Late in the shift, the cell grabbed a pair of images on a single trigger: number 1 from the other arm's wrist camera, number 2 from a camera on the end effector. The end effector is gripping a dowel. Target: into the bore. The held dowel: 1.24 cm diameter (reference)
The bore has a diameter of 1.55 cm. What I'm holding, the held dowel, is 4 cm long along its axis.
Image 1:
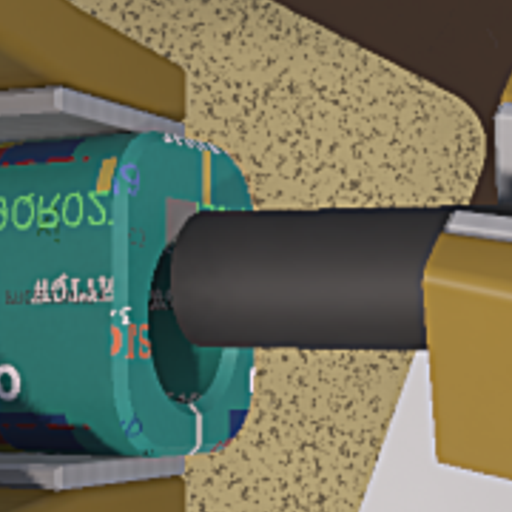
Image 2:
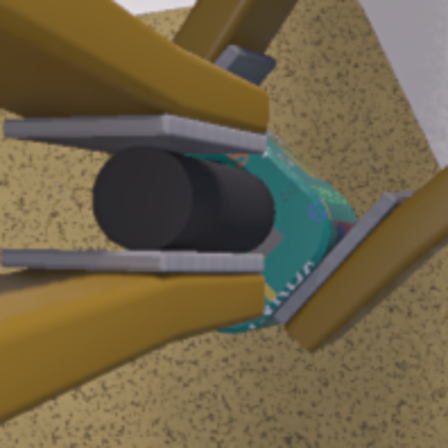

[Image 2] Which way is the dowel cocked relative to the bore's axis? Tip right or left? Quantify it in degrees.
right, 1°
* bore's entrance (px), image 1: (195, 321)
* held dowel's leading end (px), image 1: (203, 279)
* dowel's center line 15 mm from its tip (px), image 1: (355, 278)
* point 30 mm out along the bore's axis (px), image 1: (503, 317)
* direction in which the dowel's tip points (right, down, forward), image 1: [-0.88, -0.02, 0.48]
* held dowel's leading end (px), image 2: (233, 212)
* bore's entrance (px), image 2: (205, 211)
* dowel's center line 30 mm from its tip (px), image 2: (168, 202)
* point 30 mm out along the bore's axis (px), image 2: (141, 203)
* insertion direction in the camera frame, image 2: [0.21, -0.01, 0.98]
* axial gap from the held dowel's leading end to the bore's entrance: 0.0027 m
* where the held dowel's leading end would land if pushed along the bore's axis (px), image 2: (238, 212)
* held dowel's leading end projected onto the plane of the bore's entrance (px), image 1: (178, 280)
